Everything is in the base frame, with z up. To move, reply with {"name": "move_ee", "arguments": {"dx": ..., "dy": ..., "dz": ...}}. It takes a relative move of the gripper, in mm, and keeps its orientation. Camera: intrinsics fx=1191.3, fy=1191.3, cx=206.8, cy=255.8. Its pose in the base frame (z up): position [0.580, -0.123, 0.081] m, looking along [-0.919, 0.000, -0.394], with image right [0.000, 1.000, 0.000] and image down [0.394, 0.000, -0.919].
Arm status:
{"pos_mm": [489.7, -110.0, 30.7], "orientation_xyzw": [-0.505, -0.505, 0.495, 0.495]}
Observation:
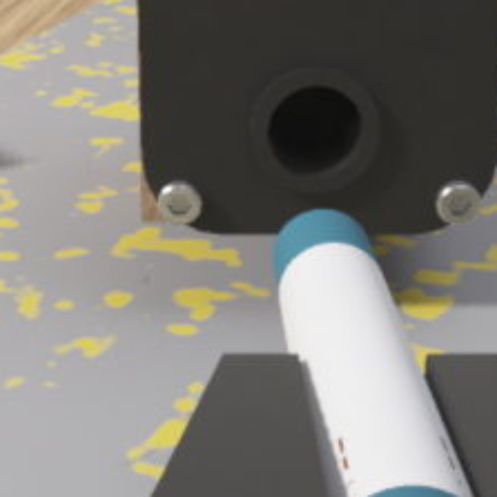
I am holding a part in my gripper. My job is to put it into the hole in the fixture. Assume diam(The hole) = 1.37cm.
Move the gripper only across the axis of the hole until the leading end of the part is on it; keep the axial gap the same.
{"name": "move_ee", "arguments": {"dx": 0.0, "dy": 2.7, "dz": 1.6}}
